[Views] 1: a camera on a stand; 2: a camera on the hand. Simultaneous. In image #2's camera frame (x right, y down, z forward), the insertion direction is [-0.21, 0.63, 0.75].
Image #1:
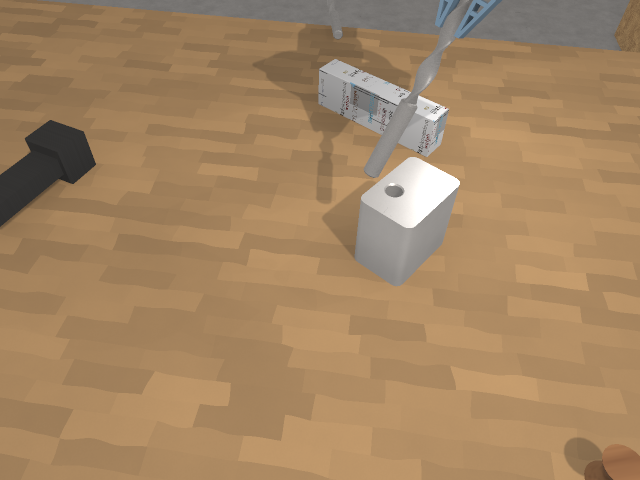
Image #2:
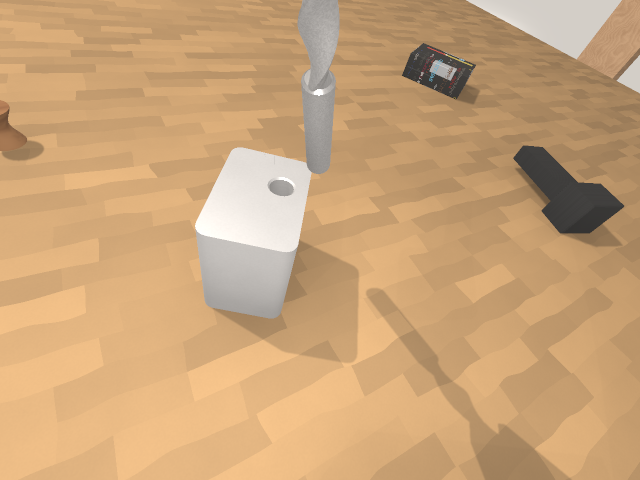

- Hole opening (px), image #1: x=394, y=190
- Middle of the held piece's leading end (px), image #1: x=370, y=173
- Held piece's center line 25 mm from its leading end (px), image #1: x=389, y=139
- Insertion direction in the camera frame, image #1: [-0.02, 0.67, 0.74]
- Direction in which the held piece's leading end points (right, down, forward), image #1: [-0.41, 0.75, 0.52]
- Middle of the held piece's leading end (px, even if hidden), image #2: x=318, y=164
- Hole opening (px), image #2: x=281, y=186
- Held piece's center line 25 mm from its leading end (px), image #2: x=318, y=129
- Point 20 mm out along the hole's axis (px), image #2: x=287, y=148
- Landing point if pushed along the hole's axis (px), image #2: x=313, y=182
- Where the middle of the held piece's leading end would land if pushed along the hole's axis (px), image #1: x=368, y=186

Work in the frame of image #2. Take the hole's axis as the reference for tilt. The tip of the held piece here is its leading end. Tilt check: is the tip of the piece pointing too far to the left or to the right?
right

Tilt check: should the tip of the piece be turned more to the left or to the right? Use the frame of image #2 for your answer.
left

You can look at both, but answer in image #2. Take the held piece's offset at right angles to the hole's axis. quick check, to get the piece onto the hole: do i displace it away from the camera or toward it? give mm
toward the camera, 8 mm

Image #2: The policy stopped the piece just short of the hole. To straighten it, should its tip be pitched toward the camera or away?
Its tip should be pitched toward the camera.

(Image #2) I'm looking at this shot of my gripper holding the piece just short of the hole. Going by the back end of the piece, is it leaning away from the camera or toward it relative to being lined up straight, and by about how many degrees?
Toward the camera, 24.7°
